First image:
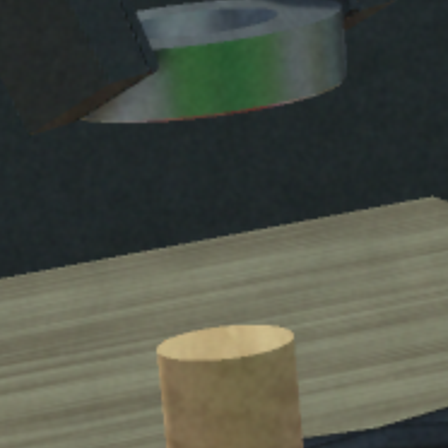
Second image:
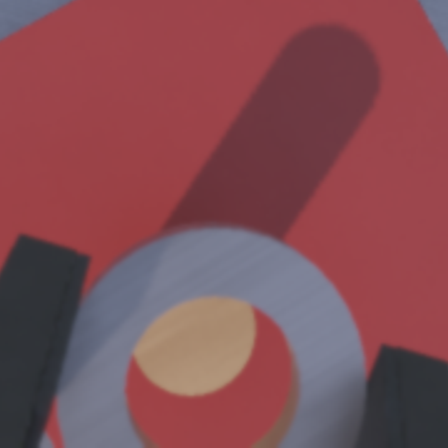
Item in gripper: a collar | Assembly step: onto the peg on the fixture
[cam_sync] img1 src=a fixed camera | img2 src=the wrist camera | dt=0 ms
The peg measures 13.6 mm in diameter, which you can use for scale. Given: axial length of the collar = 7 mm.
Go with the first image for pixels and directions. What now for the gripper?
It's lined up and straight, so slide it straight on.
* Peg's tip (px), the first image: (225, 342)
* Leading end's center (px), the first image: (202, 93)
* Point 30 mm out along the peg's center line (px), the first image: (196, 36)
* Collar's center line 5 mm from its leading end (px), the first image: (197, 40)
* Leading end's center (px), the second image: (208, 373)
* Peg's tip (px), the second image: (193, 330)
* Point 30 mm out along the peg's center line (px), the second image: (212, 384)
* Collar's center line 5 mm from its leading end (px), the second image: (212, 383)
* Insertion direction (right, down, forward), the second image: [-0.13, 0.13, 0.98]
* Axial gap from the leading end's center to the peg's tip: 25 mm
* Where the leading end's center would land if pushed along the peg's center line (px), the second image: (193, 330)
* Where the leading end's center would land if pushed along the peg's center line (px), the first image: (225, 342)
